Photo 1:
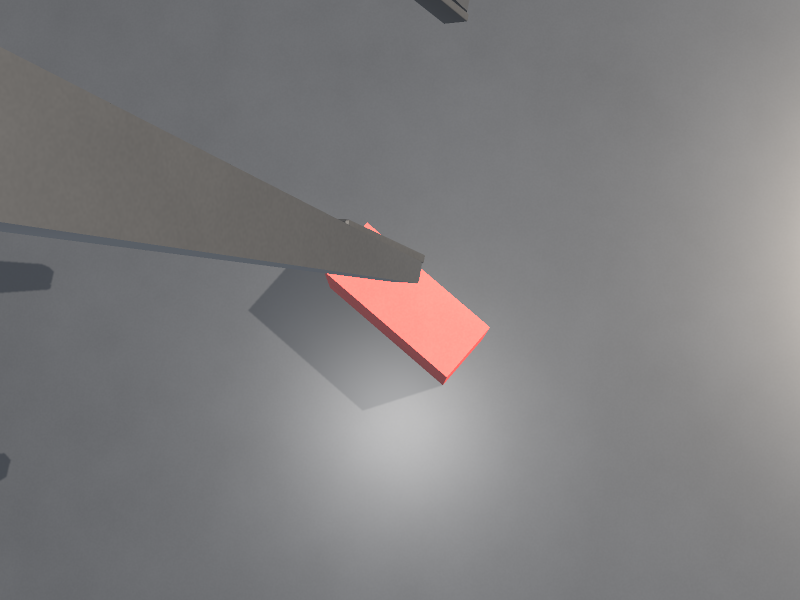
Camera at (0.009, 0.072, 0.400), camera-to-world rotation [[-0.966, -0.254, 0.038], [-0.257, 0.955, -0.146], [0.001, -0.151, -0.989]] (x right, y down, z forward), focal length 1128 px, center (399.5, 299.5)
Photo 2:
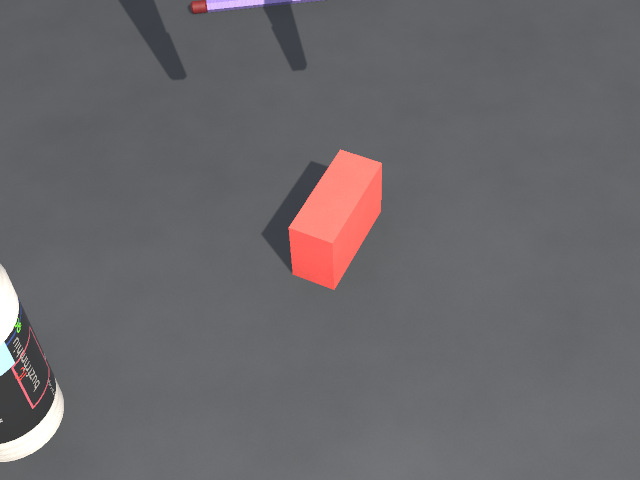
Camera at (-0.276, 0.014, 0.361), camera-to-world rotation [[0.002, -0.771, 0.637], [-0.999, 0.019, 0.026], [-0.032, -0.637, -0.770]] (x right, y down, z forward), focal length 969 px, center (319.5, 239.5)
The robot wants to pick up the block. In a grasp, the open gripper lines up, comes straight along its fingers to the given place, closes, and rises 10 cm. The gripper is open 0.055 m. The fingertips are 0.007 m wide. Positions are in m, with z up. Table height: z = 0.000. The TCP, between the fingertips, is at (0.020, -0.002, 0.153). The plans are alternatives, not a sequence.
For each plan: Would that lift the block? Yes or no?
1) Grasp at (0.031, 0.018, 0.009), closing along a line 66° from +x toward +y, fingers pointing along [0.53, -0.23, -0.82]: Yes
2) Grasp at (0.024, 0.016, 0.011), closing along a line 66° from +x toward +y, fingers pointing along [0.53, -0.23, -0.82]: Yes
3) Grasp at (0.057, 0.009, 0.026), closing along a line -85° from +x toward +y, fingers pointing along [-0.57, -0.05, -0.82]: No
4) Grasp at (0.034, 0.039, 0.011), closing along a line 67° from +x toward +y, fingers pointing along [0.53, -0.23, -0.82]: No
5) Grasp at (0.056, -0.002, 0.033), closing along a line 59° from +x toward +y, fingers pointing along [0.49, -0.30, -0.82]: No
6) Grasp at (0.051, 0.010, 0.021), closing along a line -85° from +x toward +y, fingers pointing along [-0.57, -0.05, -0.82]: No
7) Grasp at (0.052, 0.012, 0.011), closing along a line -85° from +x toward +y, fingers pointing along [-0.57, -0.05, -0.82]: No
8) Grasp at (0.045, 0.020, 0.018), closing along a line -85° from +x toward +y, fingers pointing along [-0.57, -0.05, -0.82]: No
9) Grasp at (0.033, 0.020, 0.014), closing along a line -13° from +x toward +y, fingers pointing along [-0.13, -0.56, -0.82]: No
